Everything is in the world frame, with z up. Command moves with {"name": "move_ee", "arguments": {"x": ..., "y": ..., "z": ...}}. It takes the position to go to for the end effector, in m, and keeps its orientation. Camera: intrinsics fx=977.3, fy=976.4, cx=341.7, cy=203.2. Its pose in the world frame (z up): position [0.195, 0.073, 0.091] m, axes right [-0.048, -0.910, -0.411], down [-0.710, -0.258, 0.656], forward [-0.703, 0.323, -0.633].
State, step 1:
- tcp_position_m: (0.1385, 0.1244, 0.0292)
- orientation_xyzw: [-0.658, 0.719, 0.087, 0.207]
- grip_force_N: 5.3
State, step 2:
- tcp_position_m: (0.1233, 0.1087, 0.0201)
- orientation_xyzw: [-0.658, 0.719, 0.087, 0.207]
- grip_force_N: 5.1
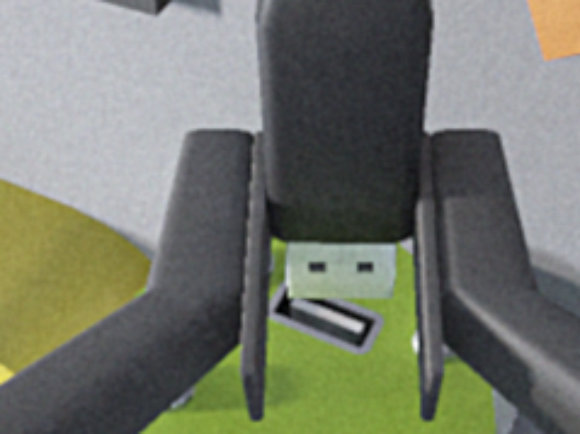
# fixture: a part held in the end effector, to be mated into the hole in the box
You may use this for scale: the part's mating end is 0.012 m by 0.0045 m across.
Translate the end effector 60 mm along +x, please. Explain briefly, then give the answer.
Now at (0.1233, 0.1087, 0.0201)
Move by (0.0600, 0.0000, 0.0000)
x: 0.1233 + 0.0600 = 0.1833
y: 0.1087 + 0.0000 = 0.1087
z: 0.0201 + 0.0000 = 0.0201
Answer: {"name": "move_ee", "arguments": {"x": 0.1833, "y": 0.1087, "z": 0.0201}}

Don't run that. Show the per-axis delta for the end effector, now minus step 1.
(-0.0152, -0.0157, -0.0091)
